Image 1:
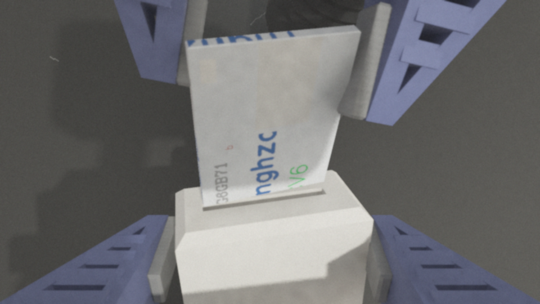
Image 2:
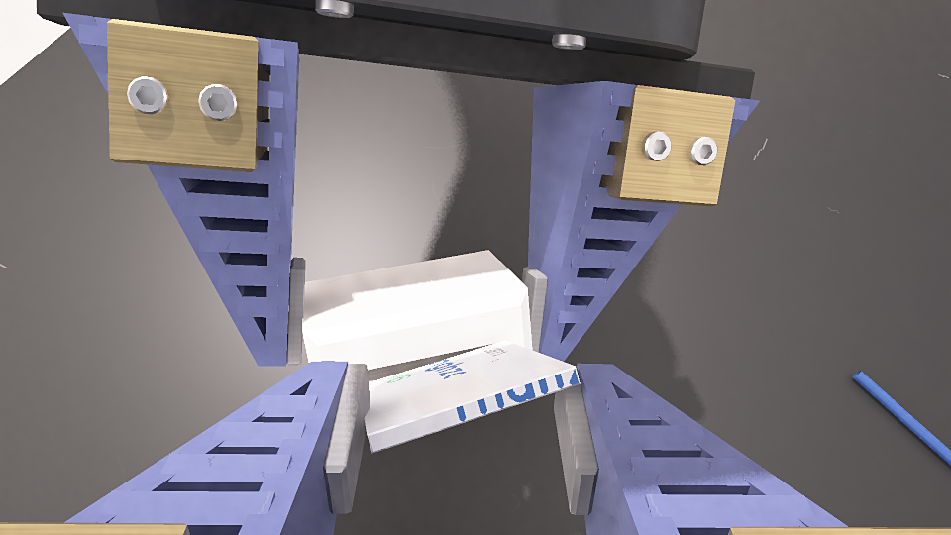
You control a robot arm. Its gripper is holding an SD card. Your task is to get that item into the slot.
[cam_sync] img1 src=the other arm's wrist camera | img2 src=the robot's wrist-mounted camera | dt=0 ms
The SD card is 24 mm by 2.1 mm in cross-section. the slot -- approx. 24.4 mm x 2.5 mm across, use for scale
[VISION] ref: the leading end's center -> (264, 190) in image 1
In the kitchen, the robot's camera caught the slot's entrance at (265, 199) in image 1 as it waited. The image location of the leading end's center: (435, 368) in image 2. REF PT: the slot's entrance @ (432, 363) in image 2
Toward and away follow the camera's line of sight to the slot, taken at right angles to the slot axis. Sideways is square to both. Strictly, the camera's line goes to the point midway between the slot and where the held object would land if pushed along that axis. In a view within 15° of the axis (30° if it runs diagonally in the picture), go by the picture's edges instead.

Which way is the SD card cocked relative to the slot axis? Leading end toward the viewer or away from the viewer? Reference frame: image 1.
Away
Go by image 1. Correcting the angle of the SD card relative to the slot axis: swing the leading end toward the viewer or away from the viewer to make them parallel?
Toward
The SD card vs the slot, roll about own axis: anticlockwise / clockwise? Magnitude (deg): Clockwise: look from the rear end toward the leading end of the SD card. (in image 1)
Anticlockwise, 5°
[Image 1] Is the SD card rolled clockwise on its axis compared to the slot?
No
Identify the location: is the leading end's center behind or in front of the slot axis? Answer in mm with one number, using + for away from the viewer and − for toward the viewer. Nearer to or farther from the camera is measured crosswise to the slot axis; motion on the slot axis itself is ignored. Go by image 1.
-0.1
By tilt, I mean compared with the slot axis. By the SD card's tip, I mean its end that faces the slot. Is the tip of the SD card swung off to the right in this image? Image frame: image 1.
No.
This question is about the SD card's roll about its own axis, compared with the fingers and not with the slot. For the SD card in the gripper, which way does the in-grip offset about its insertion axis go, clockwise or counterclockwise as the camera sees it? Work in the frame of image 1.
counterclockwise
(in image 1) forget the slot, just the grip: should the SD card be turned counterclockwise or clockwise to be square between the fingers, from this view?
clockwise
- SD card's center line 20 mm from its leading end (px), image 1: (271, 107)
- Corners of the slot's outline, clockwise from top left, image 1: (202, 204), (322, 187), (326, 194), (202, 211)
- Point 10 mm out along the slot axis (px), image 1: (264, 153)
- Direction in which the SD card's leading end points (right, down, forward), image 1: [-0.06, 0.71, 0.70]
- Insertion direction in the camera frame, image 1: [0.02, 0.90, 0.44]
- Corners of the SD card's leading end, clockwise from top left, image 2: (358, 385), (505, 340), (508, 352), (362, 398)
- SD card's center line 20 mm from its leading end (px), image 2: (457, 390)
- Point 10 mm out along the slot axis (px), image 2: (445, 393)
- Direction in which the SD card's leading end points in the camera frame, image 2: [-0.20, 0.02, 0.98]
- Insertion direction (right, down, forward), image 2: [-0.26, -0.30, 0.92]
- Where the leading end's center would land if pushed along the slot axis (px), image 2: (432, 363)
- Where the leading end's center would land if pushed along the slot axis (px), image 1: (265, 199)
